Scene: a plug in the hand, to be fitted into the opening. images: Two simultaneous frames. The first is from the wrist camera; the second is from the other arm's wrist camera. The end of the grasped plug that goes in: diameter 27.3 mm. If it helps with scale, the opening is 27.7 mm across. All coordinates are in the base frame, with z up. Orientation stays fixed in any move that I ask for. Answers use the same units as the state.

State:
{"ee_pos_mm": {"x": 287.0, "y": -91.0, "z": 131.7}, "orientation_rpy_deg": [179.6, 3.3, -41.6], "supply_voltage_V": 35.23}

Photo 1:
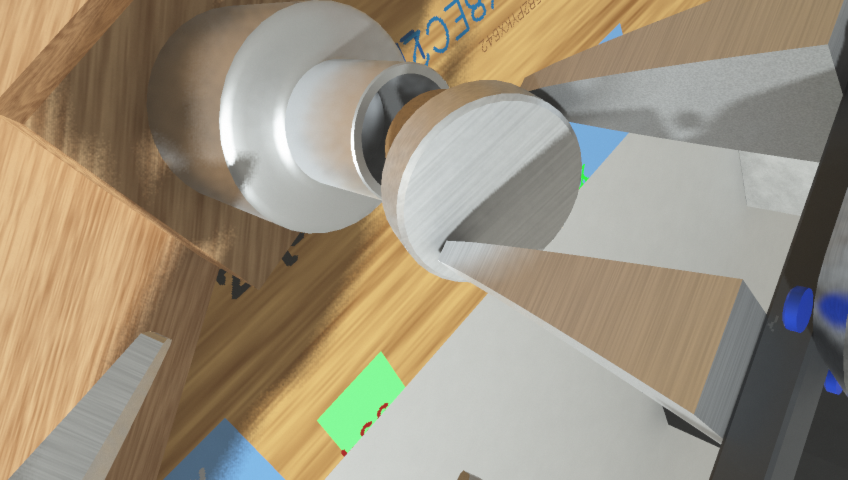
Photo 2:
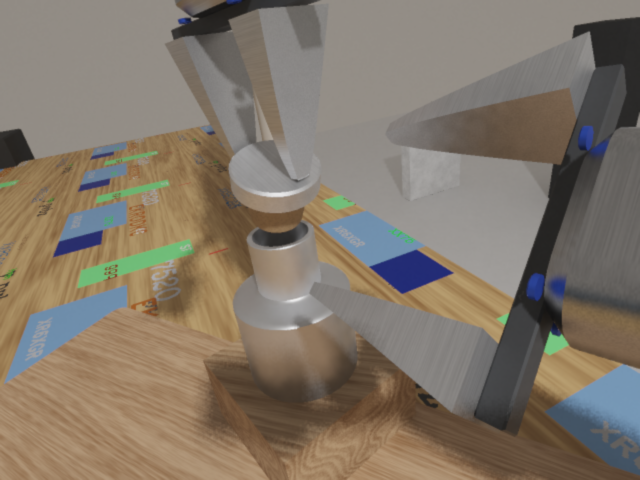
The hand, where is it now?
{"x": 287.0, "y": -91.0, "z": 131.7}
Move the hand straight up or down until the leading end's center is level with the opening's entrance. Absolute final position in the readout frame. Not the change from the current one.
{"x": 287.0, "y": -91.0, "z": 121.4}
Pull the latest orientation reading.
[179.6, 3.3, -41.6]
